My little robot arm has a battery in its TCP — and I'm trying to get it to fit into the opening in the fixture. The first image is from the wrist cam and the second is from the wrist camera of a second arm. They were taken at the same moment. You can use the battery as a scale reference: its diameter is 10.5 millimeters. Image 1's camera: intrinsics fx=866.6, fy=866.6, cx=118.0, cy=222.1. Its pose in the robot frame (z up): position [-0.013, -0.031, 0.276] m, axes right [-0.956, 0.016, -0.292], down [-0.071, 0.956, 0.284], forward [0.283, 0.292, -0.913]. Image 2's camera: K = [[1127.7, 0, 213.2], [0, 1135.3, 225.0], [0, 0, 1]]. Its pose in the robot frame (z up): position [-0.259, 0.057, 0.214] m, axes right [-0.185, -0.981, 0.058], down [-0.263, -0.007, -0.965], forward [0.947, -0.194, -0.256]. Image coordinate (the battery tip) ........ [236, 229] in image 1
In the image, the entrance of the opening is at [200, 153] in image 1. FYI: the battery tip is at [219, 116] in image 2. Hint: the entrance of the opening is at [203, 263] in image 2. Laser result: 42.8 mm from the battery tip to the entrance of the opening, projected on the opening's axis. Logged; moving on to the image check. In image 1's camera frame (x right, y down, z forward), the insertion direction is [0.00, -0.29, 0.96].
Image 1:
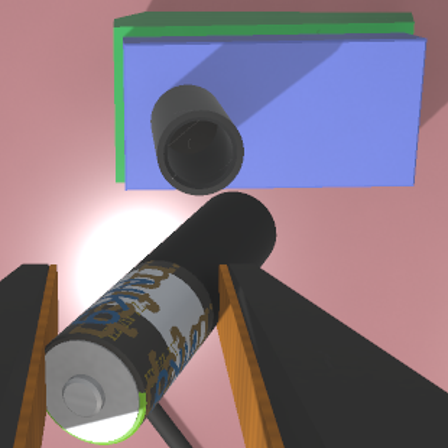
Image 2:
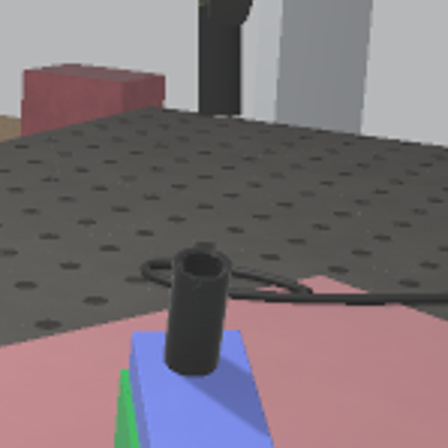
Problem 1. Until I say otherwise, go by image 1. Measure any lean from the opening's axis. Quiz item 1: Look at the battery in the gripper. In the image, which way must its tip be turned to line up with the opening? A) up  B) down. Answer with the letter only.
B
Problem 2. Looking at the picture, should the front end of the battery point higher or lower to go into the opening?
lower
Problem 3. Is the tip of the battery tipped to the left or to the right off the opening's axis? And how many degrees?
23.9 degrees right
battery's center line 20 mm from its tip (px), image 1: [183, 287]
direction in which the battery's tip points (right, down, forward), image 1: [0.41, -0.30, 0.86]
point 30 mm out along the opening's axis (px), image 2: [215, 161]
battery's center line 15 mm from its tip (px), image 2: [220, 52]
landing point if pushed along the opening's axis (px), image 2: [201, 265]
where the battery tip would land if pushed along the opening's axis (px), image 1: [205, 156]
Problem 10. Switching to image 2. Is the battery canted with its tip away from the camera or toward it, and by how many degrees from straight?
Tip toward the camera, 23.0°
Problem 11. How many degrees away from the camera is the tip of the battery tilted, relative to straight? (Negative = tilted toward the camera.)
-23.0°
